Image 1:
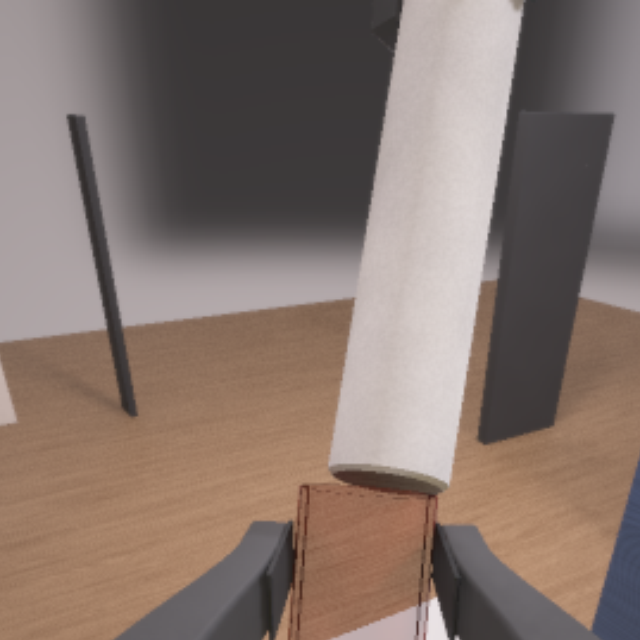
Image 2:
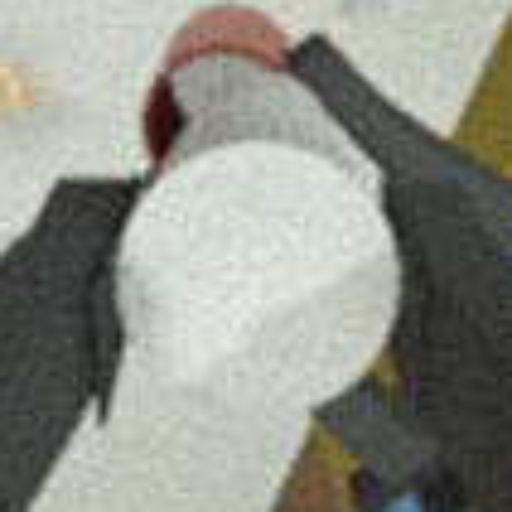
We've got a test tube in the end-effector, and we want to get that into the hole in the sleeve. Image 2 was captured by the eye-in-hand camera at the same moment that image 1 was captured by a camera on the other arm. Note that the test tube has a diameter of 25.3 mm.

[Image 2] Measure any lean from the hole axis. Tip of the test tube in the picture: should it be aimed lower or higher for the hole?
higher
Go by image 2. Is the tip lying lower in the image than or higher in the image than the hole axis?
lower
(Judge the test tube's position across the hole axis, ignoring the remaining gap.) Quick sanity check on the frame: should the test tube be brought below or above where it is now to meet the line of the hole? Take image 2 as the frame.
Above
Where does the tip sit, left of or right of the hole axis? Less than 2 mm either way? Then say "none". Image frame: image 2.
right
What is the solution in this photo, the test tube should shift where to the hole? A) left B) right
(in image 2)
A
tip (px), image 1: [387, 483]
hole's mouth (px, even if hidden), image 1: [368, 491]
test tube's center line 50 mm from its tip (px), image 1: [424, 249]
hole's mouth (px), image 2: [222, 126]
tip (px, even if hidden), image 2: [260, 141]
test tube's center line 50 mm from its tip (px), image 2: [260, 176]
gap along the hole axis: 1.5 mm
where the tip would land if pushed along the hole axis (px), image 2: [260, 139]
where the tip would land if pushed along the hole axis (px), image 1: [386, 491]
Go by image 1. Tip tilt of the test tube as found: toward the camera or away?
As found, the tip is tilted 5° toward the camera.
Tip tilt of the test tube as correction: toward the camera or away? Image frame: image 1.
As correction, the tip should be tilted 5° away from the camera.
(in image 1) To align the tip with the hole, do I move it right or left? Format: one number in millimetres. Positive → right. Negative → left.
-3.8
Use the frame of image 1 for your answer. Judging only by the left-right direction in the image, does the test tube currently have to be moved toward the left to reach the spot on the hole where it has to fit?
Yes
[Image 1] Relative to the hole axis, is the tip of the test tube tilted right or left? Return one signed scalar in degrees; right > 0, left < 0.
-4
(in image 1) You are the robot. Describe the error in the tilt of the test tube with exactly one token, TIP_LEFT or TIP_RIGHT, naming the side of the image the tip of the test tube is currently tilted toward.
TIP_LEFT
